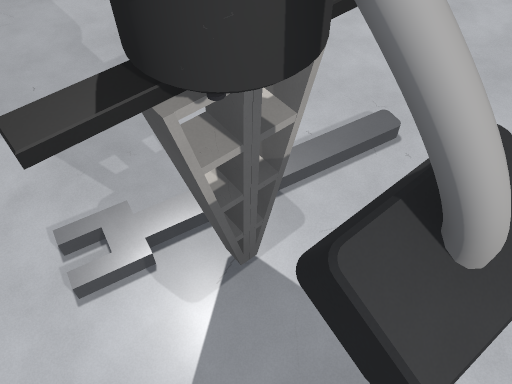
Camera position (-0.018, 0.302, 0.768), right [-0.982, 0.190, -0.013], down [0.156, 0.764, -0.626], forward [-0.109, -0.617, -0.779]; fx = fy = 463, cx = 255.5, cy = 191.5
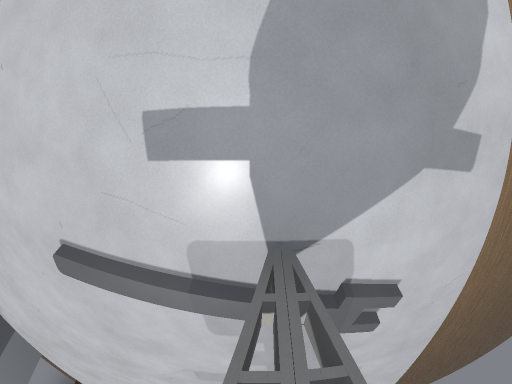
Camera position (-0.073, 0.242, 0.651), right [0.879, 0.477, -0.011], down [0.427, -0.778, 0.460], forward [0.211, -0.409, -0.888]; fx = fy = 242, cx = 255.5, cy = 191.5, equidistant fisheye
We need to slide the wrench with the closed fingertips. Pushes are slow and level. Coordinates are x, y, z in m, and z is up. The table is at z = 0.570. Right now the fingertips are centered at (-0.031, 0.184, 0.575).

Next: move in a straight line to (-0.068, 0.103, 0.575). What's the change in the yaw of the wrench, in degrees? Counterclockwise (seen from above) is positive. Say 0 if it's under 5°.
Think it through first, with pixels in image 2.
The push goes from (279, 259) to (155, 316).
In image 2, it goes mostly left.
The center of mass is at (236, 303).
The push's line passes above the center of mass.
Pushing left, above the center of mass, turns it counterclockwise.
Answer: 22

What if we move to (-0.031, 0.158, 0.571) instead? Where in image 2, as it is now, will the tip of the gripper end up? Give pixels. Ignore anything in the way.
(252, 286)

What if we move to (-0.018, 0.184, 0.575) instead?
(304, 268)
